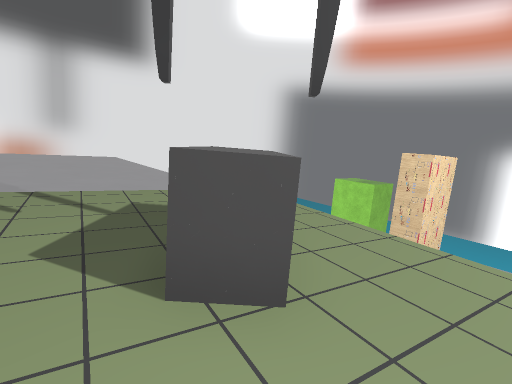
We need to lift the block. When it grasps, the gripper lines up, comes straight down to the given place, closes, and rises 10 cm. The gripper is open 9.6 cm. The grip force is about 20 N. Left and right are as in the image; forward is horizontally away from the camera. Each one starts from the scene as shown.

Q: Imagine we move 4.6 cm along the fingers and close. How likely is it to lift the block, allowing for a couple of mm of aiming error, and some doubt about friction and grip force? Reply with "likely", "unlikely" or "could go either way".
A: likely

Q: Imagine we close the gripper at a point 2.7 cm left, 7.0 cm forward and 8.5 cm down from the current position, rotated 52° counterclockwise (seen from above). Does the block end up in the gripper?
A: No

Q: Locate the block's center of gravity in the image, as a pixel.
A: (236, 200)

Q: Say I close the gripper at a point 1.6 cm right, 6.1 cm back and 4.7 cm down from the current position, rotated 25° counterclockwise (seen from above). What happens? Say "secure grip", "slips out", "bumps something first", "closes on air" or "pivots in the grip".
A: slips out

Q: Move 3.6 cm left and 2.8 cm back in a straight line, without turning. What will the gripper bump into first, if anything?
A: Nothing

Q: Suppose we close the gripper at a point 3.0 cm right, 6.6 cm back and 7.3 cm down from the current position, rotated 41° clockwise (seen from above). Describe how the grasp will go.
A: A finger hits the block on the way in.

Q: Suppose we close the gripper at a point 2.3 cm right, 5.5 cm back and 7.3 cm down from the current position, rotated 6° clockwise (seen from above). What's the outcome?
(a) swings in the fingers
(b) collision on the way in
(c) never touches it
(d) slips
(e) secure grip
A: b

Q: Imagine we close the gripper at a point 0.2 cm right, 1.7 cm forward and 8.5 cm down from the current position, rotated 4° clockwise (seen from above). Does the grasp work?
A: Yes

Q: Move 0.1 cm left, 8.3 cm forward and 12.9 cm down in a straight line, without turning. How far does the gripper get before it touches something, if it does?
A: About 14.2 cm

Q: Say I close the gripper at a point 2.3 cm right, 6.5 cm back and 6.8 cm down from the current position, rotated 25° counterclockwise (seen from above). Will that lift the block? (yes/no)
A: no

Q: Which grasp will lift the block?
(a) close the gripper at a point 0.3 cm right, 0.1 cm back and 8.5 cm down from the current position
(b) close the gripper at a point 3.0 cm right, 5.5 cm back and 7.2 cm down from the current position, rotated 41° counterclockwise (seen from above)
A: (a)

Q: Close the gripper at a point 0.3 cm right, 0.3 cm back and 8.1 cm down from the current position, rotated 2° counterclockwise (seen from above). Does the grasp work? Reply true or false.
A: true

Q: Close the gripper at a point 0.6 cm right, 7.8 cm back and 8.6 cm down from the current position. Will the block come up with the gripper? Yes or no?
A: No

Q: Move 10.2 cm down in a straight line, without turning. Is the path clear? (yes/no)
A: yes

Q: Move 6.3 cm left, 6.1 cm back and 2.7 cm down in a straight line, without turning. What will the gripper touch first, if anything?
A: Nothing
